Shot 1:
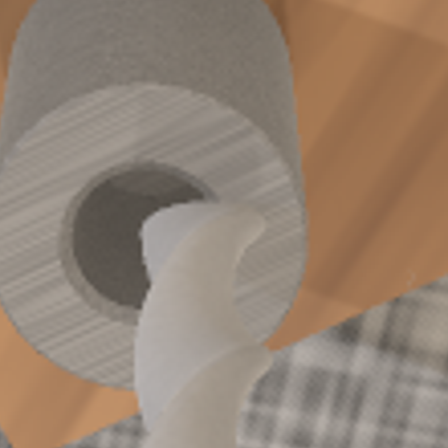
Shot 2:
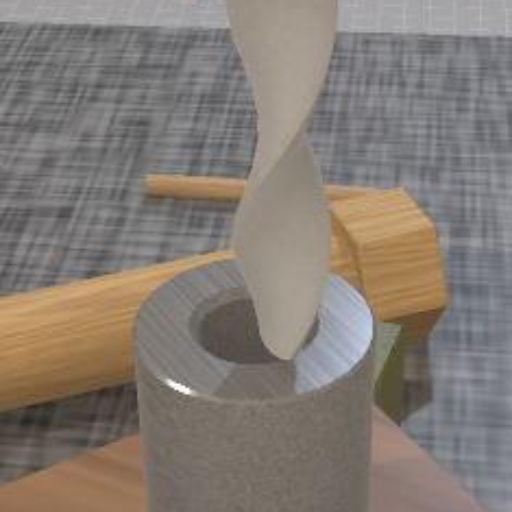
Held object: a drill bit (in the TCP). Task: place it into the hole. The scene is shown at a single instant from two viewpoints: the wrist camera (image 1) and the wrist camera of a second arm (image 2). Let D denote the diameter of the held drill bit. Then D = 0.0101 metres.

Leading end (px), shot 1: [203, 227]
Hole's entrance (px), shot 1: [145, 245]
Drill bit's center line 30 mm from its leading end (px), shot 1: [203, 391]
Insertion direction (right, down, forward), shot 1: [-0.01, -0.58, 0.81]
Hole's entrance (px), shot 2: [253, 323]
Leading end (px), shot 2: [280, 330]
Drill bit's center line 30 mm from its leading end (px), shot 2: [281, 71]
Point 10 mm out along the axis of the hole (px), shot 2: [252, 247]
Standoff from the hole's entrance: 2 mm
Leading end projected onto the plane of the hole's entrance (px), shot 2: [280, 348]
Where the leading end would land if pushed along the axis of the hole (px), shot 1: [203, 216]
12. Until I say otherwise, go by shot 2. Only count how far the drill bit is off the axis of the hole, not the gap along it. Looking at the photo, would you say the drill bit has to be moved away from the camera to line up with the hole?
Yes
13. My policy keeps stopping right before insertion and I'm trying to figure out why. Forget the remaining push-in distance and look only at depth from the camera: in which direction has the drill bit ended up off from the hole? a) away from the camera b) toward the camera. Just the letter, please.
b
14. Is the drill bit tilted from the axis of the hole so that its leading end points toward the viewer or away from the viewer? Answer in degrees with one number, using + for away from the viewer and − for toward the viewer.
0
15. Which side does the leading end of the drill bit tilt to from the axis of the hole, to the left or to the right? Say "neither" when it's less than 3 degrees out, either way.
neither
